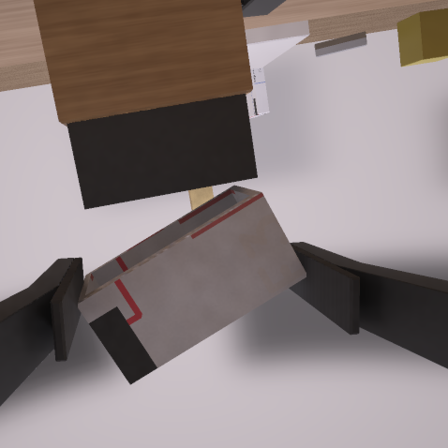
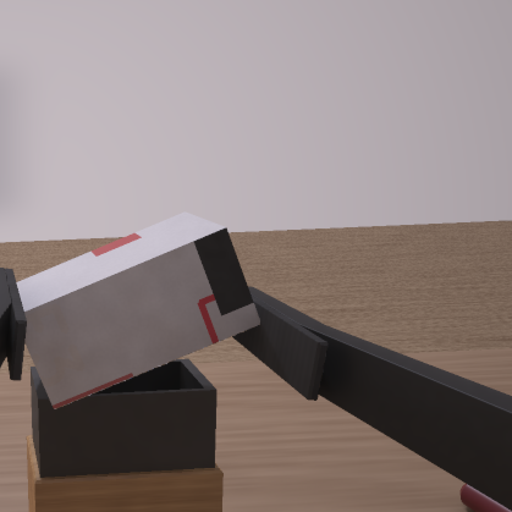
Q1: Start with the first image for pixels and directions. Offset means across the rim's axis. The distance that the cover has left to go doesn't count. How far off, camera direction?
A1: 7.7 mm too close to the camera.
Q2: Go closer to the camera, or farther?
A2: Farther.
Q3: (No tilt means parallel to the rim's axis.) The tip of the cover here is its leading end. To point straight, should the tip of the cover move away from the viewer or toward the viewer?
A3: away
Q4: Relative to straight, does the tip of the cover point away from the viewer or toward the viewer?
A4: toward
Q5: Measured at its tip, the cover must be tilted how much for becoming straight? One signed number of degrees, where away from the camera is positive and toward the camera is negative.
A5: +2°
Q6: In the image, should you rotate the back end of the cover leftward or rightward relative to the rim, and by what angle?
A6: Leftward, 21°
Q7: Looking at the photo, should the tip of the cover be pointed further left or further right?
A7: It should be pointed further right.
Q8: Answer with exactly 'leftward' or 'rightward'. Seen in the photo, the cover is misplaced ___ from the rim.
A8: leftward
